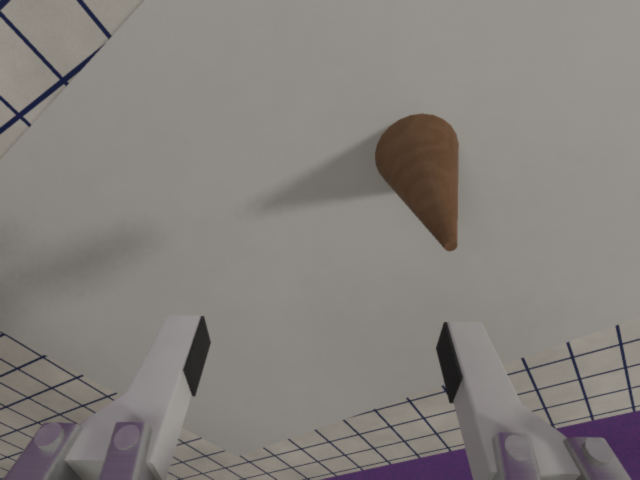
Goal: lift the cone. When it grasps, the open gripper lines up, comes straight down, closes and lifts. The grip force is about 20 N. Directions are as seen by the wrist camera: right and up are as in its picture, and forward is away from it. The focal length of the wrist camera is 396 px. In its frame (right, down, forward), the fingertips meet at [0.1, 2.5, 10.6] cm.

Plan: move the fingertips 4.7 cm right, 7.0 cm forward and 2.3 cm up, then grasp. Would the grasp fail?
Yes

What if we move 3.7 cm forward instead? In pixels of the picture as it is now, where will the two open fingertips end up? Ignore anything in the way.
[237, 306] and [408, 310]

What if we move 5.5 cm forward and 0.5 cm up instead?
[246, 287] and [398, 291]

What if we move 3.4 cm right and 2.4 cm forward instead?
[332, 313] and [522, 317]

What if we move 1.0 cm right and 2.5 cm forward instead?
[259, 313] and [446, 317]
